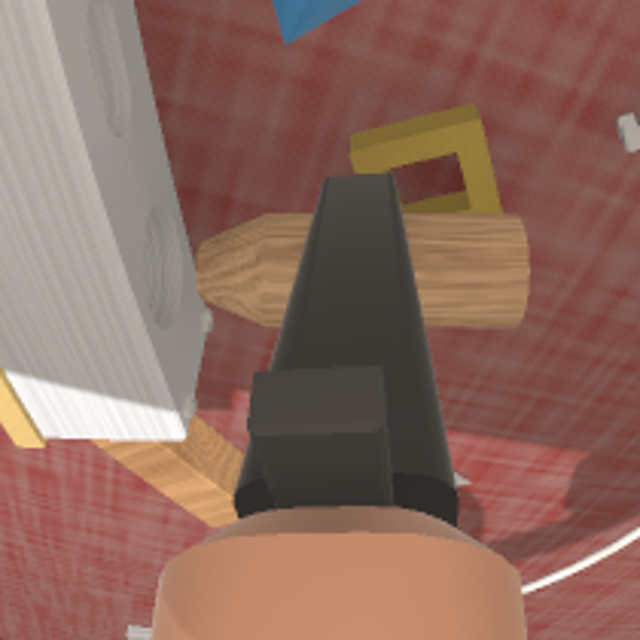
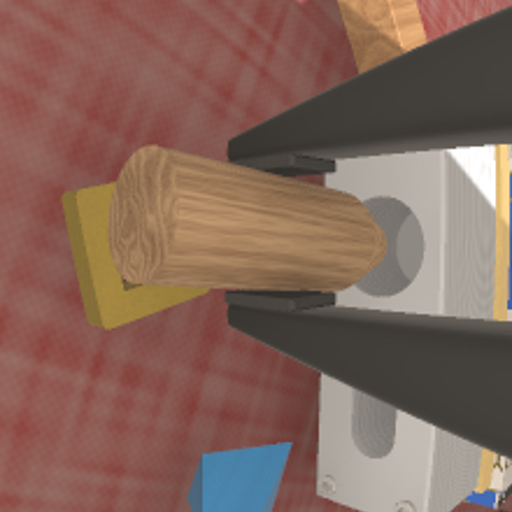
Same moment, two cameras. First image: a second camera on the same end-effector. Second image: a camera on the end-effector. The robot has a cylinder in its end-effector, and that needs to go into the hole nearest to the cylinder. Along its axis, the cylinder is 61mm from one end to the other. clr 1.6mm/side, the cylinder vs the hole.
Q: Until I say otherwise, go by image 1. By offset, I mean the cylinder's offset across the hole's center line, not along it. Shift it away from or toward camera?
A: Away

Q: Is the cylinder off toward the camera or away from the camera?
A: toward the camera

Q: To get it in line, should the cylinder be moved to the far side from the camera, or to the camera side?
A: To the far side from the camera, 1 mm.

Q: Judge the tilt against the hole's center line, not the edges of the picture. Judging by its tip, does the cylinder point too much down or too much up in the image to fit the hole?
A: up

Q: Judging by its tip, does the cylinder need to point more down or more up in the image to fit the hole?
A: down

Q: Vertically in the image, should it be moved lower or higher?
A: Higher

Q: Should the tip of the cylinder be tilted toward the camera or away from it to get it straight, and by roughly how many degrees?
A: Away from the camera, 4°

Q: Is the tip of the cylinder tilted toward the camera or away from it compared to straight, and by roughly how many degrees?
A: Toward the camera, 4°
